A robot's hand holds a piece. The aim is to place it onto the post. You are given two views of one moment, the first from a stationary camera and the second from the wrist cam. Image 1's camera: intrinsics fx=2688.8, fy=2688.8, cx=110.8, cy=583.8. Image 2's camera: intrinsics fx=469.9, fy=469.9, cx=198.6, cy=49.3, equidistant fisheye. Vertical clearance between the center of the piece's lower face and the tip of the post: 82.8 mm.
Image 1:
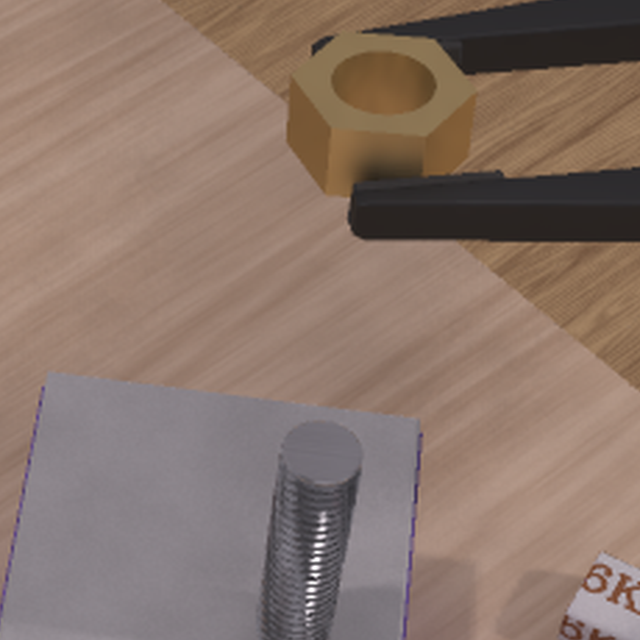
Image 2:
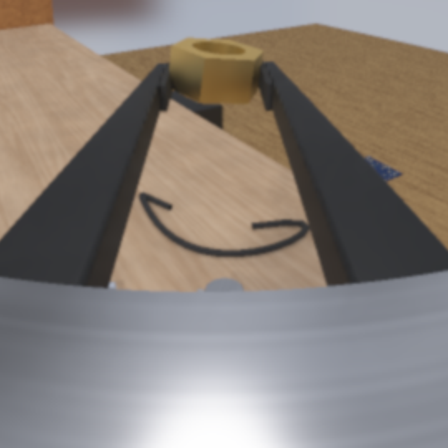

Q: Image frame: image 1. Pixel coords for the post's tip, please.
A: (322, 450)
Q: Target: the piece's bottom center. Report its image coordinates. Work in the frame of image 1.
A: (376, 151)
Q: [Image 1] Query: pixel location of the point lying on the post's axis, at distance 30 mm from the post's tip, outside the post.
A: (340, 347)
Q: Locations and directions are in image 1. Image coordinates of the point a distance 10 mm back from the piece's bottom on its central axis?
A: (381, 101)
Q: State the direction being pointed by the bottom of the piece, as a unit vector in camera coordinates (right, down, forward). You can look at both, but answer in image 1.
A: [-0.01, 0.68, 0.73]
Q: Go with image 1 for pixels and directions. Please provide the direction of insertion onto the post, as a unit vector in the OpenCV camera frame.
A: [-0.04, 0.58, 0.81]
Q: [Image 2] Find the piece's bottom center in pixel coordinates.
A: (213, 89)
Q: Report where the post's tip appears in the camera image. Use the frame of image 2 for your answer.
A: (224, 289)
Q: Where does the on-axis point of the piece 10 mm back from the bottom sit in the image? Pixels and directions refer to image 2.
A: (217, 59)
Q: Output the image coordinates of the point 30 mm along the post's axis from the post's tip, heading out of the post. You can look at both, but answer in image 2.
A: (224, 229)
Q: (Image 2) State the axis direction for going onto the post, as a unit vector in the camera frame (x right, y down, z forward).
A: [0.02, 0.97, 0.23]
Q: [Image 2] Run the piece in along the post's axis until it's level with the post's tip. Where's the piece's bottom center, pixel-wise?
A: (215, 289)
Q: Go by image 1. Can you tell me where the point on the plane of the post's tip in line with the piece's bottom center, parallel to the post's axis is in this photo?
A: (323, 464)
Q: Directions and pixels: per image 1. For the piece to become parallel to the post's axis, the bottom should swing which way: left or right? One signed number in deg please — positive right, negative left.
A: -2.9
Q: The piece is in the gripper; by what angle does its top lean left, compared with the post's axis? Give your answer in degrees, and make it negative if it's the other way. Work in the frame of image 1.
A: 2.9
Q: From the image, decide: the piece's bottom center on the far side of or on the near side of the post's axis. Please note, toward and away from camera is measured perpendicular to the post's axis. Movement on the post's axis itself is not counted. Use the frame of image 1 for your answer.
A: Near side
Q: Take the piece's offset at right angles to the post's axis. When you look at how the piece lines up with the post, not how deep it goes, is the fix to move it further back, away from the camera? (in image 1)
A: Yes
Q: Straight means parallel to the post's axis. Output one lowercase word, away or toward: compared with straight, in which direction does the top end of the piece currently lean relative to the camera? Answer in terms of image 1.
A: away
